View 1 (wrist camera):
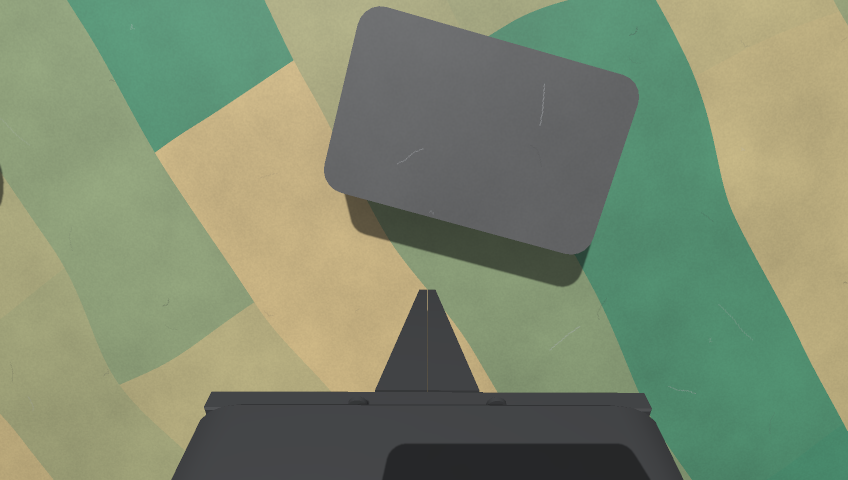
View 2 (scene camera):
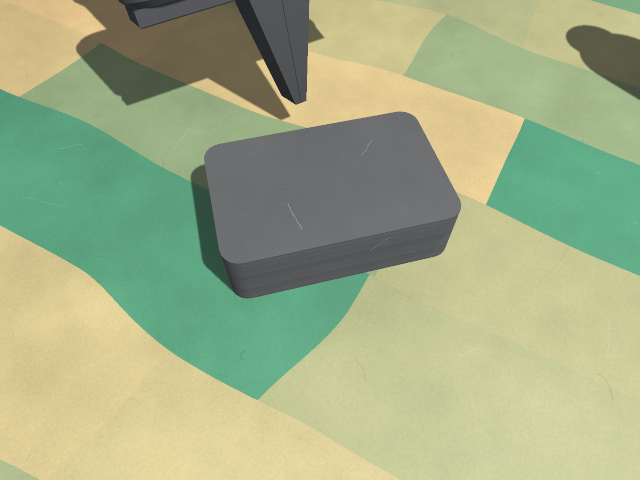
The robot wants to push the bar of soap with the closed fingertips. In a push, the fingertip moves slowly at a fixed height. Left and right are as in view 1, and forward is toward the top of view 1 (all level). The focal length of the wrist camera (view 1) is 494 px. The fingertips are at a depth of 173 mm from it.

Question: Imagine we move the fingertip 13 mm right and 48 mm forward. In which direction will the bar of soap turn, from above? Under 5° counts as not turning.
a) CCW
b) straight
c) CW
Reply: b

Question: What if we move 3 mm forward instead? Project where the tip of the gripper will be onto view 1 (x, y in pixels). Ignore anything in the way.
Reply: (427, 299)
